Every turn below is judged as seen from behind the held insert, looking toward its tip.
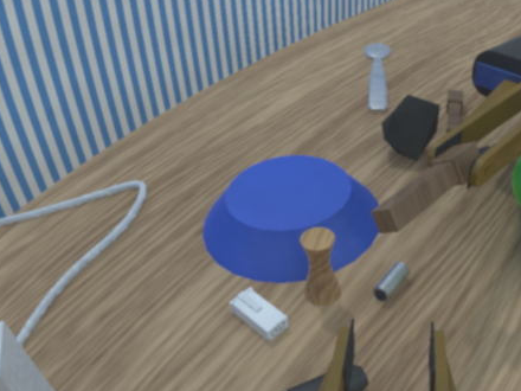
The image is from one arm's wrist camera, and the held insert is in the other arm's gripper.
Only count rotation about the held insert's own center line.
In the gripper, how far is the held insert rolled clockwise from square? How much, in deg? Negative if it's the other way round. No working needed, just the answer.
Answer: 31
